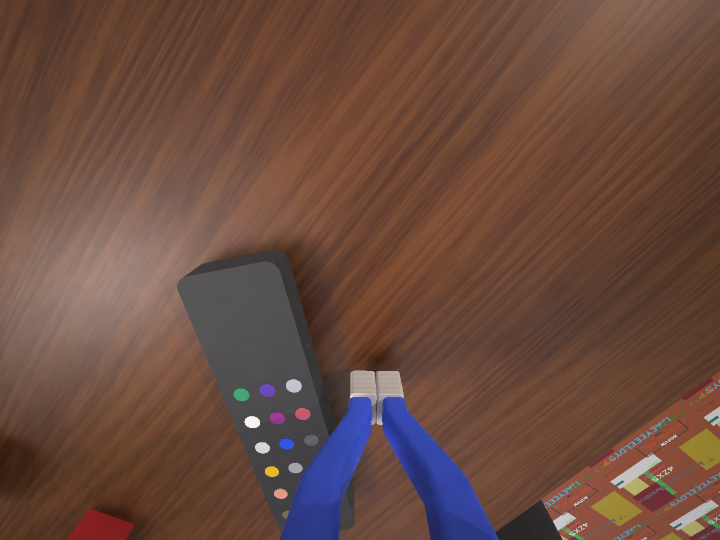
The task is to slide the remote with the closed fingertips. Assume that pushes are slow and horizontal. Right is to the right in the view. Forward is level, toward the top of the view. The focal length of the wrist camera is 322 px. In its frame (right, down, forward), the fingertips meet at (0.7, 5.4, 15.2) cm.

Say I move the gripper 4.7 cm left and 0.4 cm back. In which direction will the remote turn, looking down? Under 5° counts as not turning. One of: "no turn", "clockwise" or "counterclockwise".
counterclockwise

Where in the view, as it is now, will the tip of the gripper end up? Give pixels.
(276, 392)

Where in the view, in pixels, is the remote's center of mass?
(283, 410)

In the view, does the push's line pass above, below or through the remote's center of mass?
Above it
